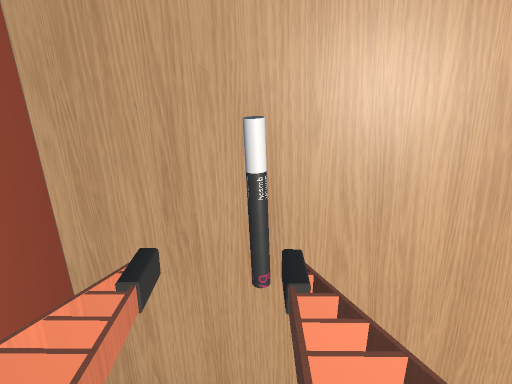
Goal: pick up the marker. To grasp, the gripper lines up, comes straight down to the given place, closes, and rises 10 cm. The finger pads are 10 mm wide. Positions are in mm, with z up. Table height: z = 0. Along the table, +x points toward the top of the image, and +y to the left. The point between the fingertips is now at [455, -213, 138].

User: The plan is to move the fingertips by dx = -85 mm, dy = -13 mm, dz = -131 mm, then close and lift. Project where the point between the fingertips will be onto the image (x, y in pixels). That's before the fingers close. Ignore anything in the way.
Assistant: [254, 269]

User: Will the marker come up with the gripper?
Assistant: Yes

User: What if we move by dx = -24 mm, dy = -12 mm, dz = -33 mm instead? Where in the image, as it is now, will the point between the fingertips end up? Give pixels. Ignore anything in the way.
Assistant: [251, 269]

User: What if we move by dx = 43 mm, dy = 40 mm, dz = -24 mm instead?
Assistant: [131, 146]

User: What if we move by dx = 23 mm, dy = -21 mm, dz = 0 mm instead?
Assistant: [273, 209]

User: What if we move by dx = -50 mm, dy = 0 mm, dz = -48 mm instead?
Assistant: [231, 294]

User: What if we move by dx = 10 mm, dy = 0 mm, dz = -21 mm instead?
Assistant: [224, 219]

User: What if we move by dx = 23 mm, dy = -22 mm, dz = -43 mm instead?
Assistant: [271, 177]

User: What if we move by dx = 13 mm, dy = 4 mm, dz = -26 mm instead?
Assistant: [216, 208]
